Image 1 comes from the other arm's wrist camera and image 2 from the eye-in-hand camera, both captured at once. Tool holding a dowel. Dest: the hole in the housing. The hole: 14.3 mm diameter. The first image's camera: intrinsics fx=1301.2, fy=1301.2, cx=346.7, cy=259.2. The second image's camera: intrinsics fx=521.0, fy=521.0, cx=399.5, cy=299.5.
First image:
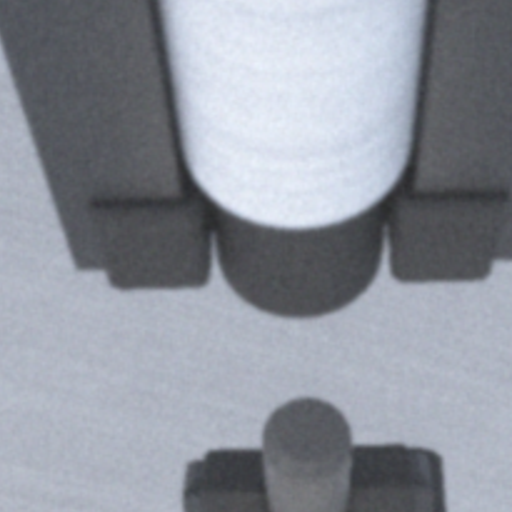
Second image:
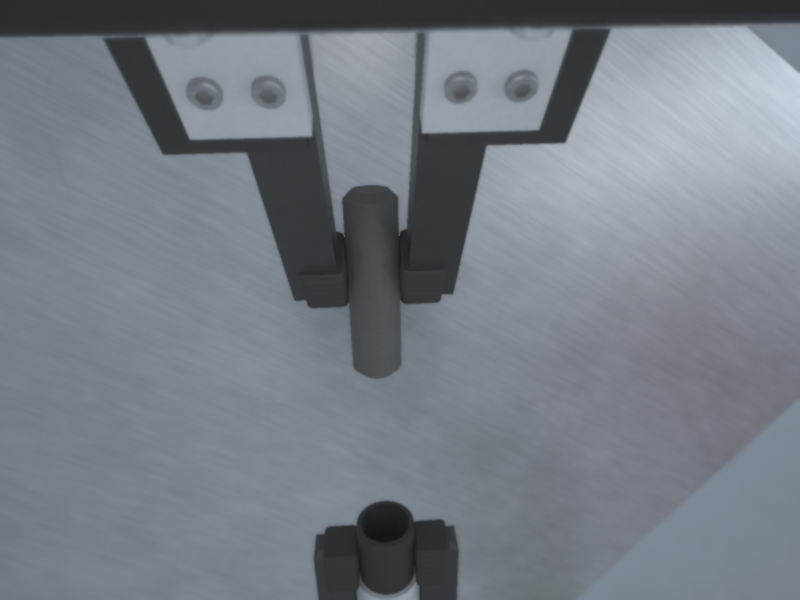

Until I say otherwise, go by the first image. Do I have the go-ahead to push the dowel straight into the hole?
Yes. It's lined up and straight, so slide it straight in.
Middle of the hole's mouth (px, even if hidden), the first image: x=299, y=243
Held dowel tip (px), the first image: x=306, y=433
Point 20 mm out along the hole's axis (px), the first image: x=302, y=331
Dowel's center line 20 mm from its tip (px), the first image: x=307, y=483
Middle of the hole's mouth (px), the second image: x=385, y=522
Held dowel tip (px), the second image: x=377, y=369
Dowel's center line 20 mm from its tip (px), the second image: x=374, y=298
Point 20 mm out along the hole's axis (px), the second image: x=383, y=469
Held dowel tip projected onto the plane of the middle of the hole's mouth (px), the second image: x=384, y=521
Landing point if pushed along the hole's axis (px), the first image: x=302, y=239

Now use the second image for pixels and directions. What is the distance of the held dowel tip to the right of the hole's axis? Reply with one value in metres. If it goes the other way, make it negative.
0.000
